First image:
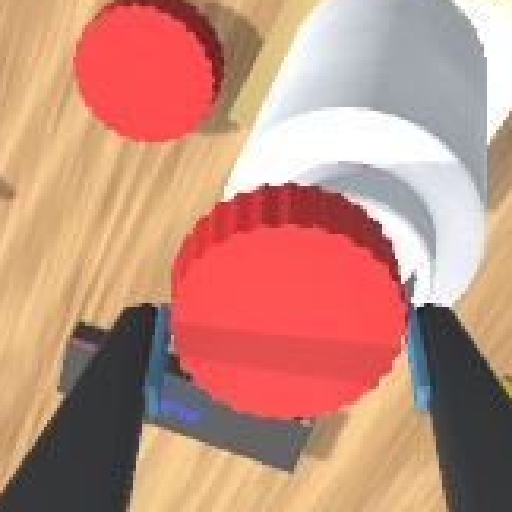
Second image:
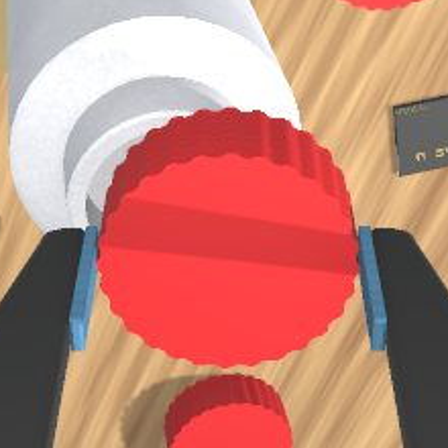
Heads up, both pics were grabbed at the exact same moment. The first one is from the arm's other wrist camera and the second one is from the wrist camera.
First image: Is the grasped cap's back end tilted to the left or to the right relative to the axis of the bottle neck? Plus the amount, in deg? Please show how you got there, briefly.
Leading end at [287, 282]
10 mm back along its center line: [287, 312]
If it were straight, that would be at [278, 311]
The difference has a component of 8.9 px to the right
At about 5.52 px/mm, that's 8.9 / 5.52 = 1.6 mm
Its back end leans asin(1.6 / 10) = 9° that way, so its leading end points to the left
Answer: Right, 9°
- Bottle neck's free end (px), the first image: [340, 276]
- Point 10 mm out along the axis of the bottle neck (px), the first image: [333, 305]
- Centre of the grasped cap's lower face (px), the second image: [228, 216]
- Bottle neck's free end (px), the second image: [169, 202]
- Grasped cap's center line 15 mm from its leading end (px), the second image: [228, 267]
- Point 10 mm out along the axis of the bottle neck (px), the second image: [176, 234]
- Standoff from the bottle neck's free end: 4.8 mm
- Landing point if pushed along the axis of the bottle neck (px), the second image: [223, 201]
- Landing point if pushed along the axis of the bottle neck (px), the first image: [291, 269]
